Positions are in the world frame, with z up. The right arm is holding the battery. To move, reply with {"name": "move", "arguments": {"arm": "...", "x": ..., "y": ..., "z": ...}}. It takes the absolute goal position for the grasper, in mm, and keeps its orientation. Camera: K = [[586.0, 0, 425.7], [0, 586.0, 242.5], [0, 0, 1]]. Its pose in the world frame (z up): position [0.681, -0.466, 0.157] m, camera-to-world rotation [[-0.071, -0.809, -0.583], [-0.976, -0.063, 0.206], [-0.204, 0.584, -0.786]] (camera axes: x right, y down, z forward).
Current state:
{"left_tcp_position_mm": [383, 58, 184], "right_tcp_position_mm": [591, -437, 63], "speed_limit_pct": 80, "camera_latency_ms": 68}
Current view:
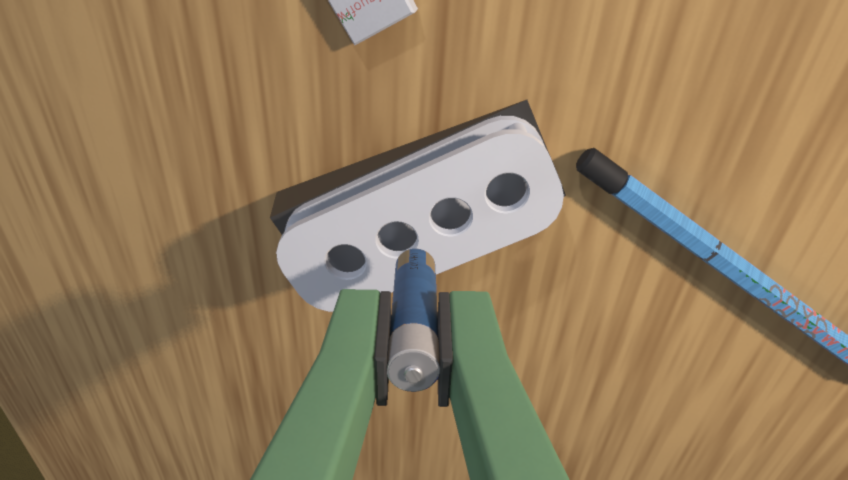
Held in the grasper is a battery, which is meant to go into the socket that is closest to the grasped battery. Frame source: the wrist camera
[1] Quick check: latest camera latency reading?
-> 68 ms
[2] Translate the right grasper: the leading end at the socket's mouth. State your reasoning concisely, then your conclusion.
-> Now at [591, -437, 63]
Move by [-3, 9, -14]
x: 591 - 3 = 588
y: -437 + 9 = -428
z: 63 - 14 = 49
So: {"name": "move", "arguments": {"arm": "right", "x": 588, "y": -428, "z": 49}}
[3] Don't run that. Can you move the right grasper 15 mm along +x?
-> {"name": "move", "arguments": {"arm": "right", "x": 606, "y": -437, "z": 63}}
